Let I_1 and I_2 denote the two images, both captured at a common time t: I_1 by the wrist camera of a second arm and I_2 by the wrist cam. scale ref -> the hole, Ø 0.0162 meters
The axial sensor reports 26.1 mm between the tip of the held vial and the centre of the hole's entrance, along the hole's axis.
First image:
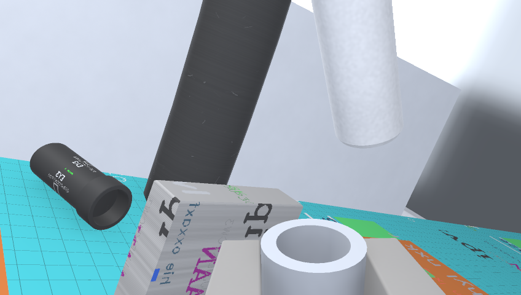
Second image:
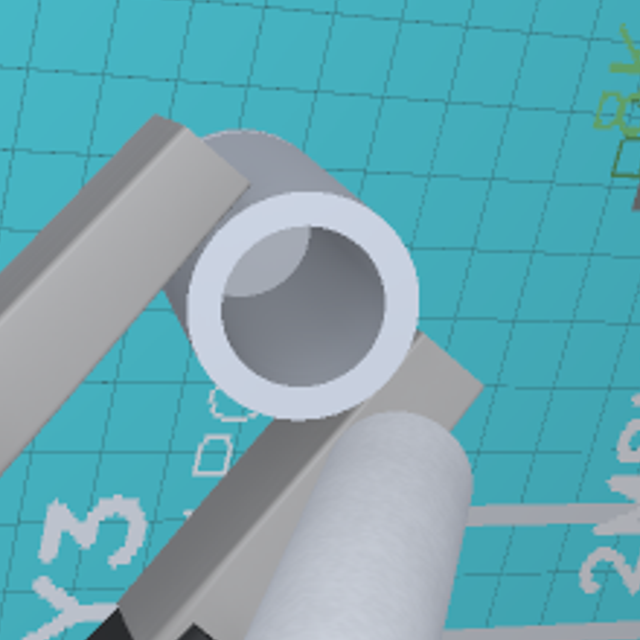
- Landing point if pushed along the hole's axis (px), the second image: (343, 401)
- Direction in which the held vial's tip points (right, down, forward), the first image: [0.24, 0.85, 0.48]
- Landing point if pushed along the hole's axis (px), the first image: (361, 253)
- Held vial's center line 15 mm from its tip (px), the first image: (358, 58)
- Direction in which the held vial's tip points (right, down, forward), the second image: [0.27, -0.23, 0.94]
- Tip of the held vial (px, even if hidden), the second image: (399, 479)
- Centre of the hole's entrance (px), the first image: (313, 242)

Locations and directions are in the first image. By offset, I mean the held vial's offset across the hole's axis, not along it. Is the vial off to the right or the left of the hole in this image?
The right

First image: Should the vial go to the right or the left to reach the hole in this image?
The left
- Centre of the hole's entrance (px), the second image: (303, 307)
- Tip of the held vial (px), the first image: (369, 132)
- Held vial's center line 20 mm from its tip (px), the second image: (375, 551)
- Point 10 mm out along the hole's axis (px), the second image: (321, 330)

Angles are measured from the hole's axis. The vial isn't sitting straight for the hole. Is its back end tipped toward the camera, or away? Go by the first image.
Toward

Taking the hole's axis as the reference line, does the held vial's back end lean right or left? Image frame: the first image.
Left

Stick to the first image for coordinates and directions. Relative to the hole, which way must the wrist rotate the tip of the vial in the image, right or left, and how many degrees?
Left, 11 degrees
